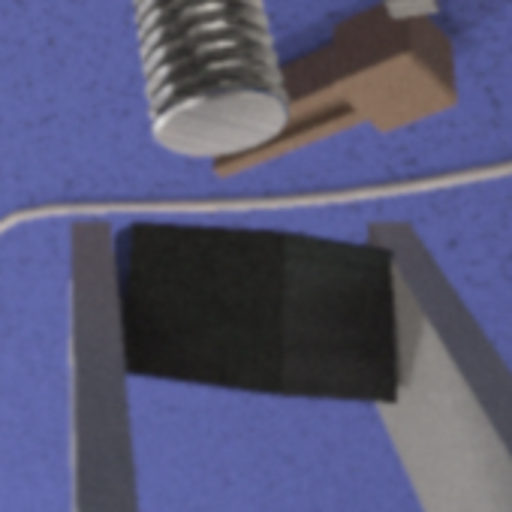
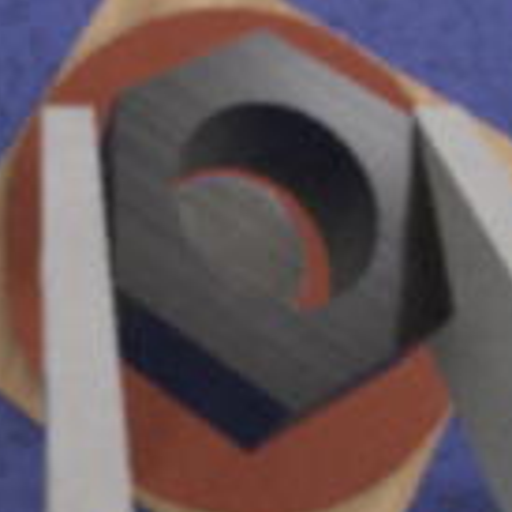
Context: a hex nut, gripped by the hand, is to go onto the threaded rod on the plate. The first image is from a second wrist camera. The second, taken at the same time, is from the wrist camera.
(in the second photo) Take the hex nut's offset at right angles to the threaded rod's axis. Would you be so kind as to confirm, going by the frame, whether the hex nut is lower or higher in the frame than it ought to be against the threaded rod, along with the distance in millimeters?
Lower, 0.9 mm
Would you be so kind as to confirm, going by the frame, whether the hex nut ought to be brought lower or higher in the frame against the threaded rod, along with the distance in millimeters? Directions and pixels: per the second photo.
Higher, 0.9 mm
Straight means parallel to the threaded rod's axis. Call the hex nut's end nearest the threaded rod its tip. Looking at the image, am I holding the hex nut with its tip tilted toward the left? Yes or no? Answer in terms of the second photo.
Yes
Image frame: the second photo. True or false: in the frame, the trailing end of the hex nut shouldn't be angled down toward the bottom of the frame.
False
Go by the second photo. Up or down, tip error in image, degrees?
Down 16.1°
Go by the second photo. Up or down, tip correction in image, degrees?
Up 16.1°
